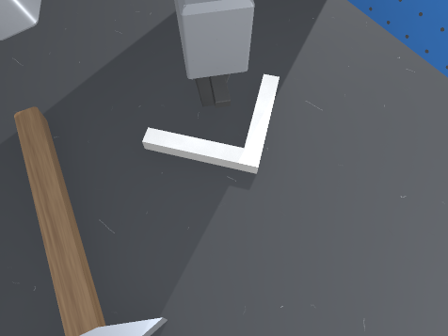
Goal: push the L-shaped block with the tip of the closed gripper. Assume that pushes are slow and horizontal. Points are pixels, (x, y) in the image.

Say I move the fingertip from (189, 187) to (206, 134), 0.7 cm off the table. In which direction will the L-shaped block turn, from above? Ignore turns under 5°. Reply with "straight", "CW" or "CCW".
CW

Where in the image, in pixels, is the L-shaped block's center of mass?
(229, 133)
